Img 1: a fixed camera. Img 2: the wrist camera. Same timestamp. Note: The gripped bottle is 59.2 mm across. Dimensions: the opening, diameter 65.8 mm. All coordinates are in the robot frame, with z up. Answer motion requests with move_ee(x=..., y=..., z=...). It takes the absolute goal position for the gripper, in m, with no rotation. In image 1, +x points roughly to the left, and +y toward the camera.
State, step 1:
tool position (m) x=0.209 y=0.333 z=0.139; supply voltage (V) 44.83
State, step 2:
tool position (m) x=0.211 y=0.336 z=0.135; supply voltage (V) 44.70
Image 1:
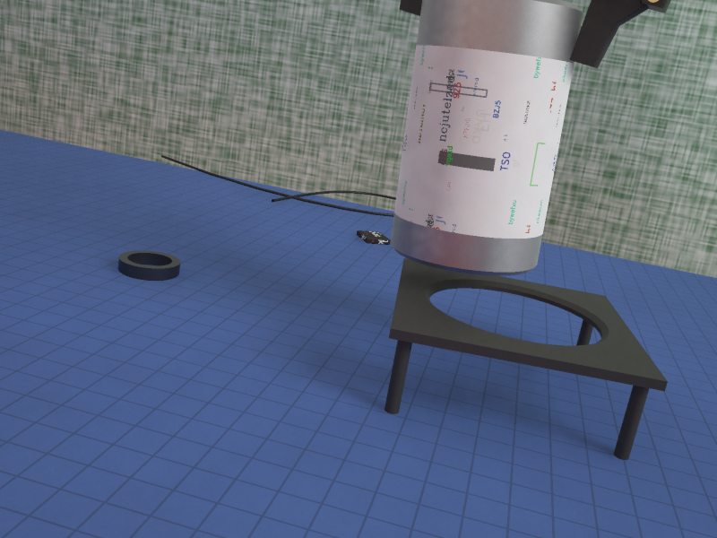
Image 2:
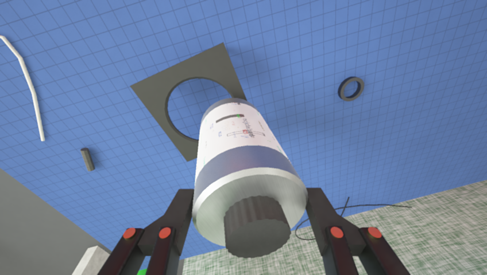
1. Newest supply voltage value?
44.70 V
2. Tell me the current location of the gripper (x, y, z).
x=0.211 y=0.336 z=0.135
